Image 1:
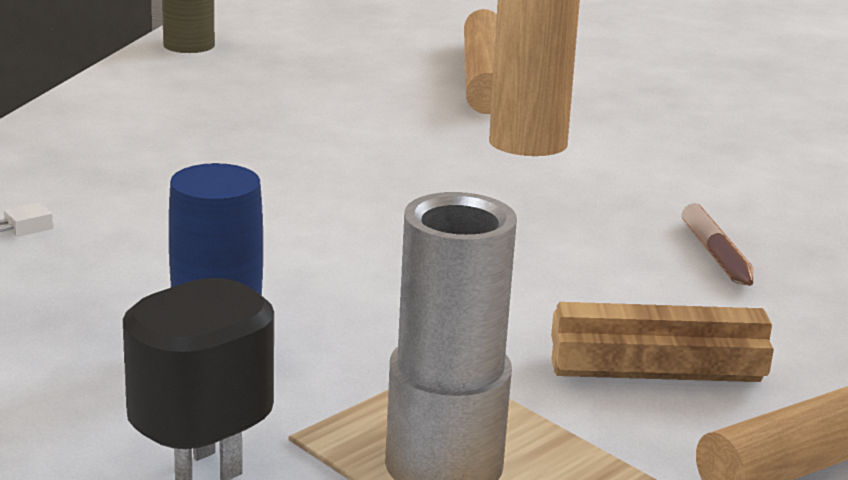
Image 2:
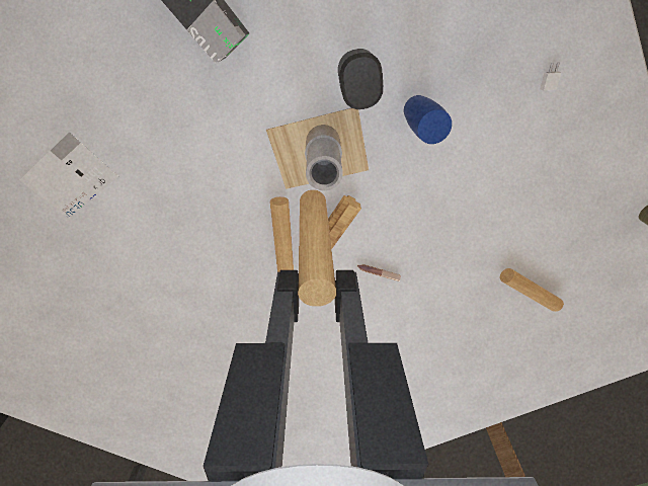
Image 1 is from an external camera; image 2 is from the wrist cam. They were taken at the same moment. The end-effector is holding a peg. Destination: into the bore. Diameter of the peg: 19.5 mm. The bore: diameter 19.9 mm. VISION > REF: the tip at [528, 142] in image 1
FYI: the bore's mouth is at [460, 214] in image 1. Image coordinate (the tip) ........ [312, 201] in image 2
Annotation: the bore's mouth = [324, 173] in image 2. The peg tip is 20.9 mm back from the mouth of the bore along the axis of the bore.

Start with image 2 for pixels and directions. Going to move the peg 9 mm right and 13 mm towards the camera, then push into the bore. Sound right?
No. Swing the peg's tail end 2° left, pivoting on its tip. Then make that move, and guide it straight in.
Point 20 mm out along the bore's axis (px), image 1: [465, 141]
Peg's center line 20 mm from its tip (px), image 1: [533, 64]
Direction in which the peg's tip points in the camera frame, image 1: [-0.04, 0.92, 0.40]
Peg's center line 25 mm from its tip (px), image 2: [313, 219]
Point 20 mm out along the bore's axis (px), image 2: [324, 185]
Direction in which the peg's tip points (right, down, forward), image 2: [-0.05, -0.58, 0.81]
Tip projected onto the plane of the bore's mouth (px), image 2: [313, 189]
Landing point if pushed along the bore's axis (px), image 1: [521, 219]
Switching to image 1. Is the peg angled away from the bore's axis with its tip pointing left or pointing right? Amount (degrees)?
1° right
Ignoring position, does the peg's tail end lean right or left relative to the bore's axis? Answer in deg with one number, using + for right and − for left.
-1
